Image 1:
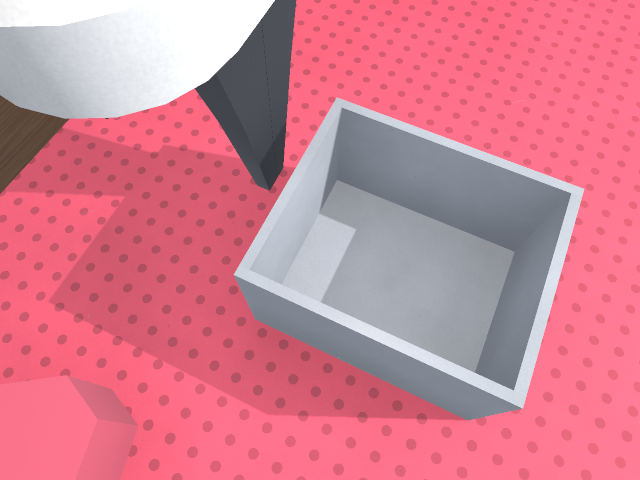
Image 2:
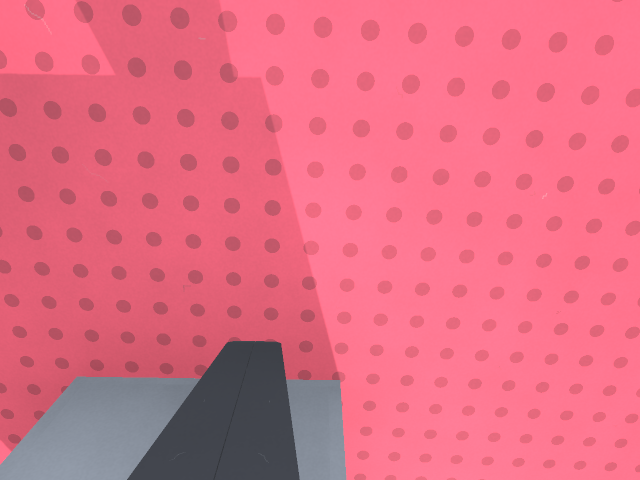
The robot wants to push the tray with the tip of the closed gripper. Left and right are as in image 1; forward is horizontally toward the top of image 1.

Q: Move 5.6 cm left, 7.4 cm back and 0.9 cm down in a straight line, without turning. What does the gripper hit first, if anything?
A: Nothing
